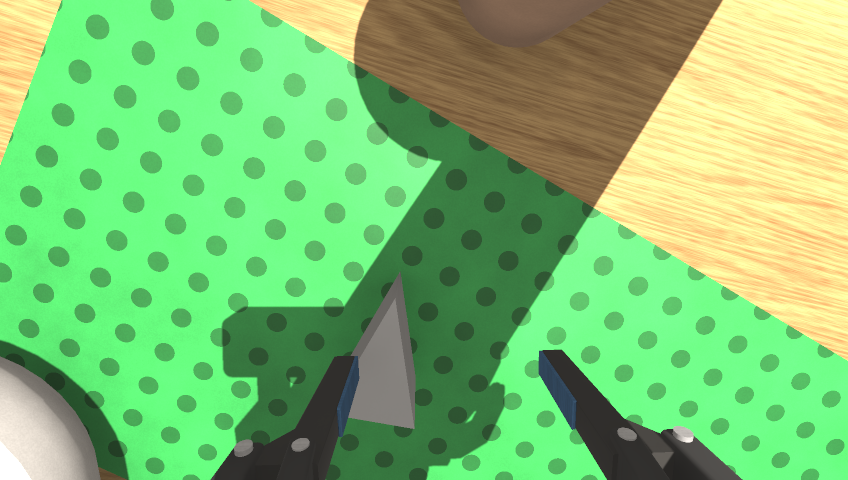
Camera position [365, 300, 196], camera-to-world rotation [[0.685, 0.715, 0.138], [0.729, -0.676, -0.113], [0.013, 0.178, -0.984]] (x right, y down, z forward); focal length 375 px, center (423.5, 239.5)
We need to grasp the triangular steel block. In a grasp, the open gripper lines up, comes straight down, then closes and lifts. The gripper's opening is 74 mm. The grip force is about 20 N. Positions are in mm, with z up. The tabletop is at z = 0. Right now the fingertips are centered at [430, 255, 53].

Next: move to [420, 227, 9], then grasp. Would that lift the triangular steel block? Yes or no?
Yes

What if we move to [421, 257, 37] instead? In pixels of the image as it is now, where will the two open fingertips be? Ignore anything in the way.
[354, 332] and [518, 327]

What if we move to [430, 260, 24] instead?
[376, 329] and [528, 325]

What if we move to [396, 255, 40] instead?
[308, 300] and [479, 295]

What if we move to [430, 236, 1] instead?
[349, 340] and [483, 336]
